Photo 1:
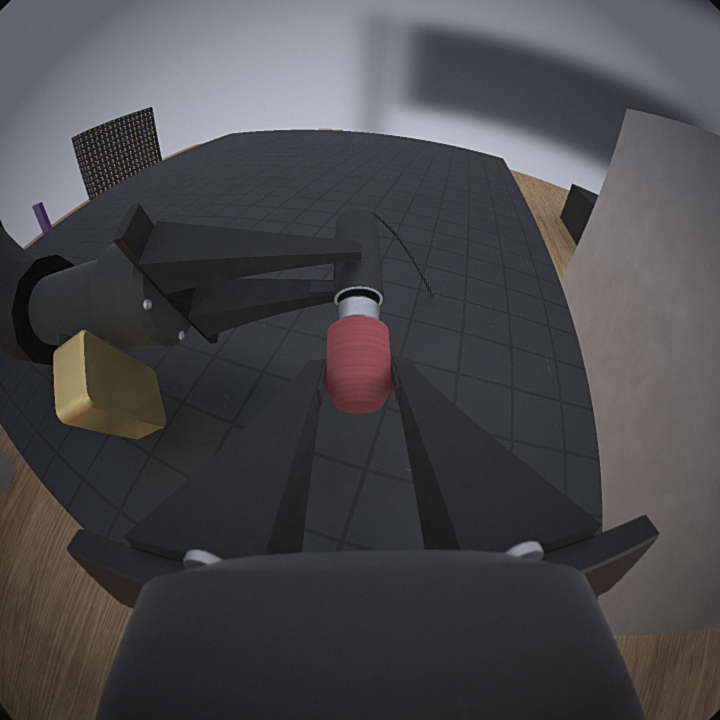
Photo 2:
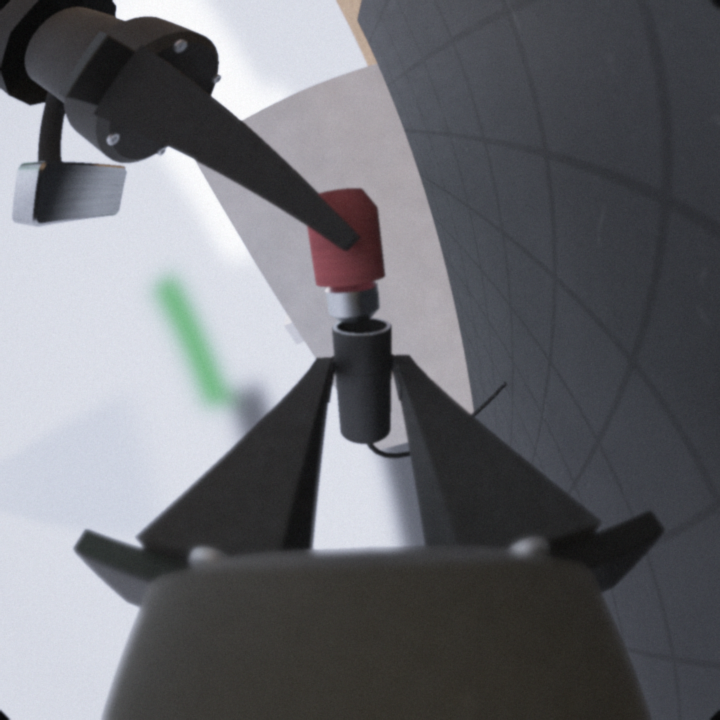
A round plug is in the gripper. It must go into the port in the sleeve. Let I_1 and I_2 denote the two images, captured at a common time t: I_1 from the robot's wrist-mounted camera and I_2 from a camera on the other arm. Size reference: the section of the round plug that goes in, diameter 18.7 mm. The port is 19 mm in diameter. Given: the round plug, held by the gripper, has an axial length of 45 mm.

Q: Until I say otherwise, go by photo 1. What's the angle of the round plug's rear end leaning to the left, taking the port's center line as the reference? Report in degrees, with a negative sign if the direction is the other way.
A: 0
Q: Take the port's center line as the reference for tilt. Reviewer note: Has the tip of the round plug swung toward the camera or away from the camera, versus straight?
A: The tip has swung 5° away from the camera.
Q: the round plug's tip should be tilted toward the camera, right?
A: yes
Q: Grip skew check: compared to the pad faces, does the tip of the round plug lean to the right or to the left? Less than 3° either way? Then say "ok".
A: ok
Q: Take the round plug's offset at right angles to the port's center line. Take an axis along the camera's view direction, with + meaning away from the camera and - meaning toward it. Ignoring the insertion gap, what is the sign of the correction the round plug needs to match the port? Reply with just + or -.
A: +
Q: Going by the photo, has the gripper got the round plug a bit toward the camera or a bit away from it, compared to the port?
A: A bit toward the camera, 2.2 mm.
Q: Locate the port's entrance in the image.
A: (358, 300)
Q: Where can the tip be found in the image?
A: (357, 304)
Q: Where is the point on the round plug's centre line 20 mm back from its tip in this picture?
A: (358, 346)
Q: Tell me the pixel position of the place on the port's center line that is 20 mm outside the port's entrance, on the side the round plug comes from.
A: (359, 341)
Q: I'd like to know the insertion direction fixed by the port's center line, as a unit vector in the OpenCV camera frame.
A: [-0.02, -0.94, 0.35]
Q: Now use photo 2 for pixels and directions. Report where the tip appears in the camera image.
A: (355, 316)
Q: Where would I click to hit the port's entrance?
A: (361, 325)
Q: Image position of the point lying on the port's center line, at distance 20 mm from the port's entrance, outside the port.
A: (359, 271)
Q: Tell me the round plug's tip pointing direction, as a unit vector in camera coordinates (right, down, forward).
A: [0.12, 0.90, 0.41]
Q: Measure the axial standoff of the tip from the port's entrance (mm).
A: 3.6
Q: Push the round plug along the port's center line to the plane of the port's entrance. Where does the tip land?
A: (355, 326)
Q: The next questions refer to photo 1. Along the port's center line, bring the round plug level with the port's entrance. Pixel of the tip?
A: (357, 297)
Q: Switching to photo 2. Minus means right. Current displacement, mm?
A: 2.2 mm
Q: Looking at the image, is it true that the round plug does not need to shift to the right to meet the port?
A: No
